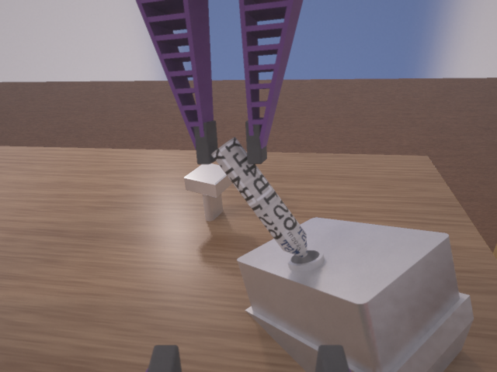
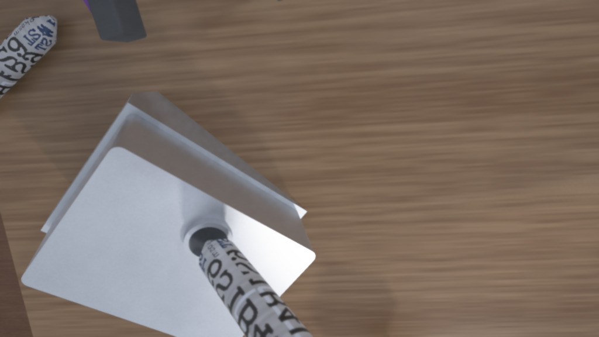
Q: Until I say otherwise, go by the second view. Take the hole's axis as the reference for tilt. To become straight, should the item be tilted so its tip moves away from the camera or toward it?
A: It should be tilted so its tip moves toward the camera.

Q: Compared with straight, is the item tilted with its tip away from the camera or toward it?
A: It's tilted with its tip away from the camera.

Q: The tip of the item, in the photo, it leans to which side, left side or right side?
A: left

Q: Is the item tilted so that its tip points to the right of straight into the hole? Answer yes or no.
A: no
